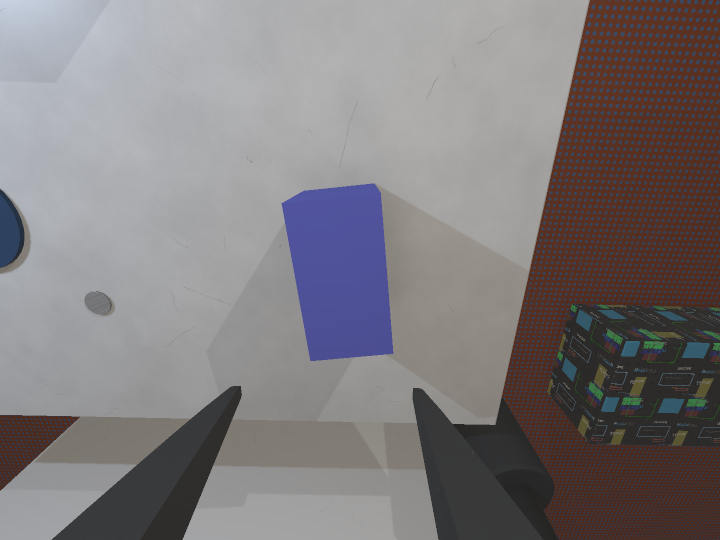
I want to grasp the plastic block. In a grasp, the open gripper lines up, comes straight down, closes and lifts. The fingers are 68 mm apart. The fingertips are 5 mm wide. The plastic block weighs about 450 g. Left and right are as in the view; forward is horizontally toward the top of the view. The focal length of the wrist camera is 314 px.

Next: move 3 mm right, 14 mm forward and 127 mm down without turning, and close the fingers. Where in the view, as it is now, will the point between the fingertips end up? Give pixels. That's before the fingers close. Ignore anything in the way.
[345, 260]

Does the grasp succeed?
Yes.
